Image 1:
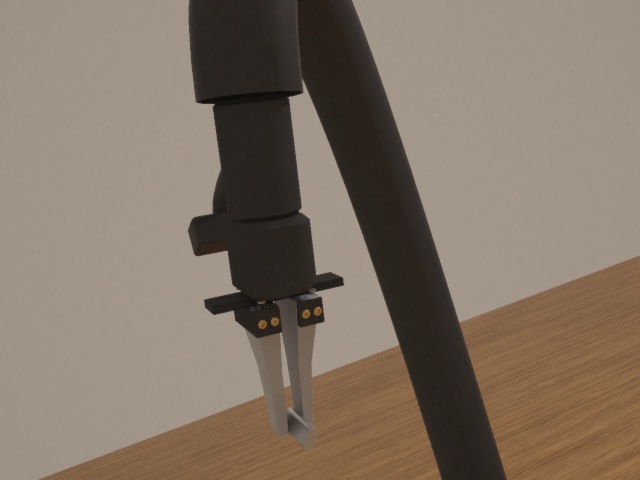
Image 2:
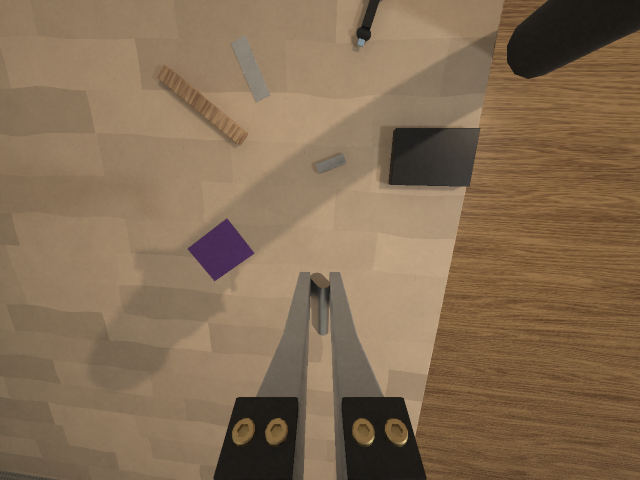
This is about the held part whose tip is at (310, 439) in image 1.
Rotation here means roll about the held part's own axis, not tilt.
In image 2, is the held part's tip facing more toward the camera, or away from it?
away
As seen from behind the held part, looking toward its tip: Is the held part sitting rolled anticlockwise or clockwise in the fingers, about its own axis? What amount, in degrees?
31 deg anticlockwise
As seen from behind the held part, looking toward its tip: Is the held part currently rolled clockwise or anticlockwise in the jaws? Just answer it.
anticlockwise
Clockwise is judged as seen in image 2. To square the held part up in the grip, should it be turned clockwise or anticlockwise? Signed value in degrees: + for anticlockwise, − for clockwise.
-31
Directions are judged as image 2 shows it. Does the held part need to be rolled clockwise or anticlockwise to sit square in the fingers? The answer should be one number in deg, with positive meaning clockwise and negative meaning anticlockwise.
31
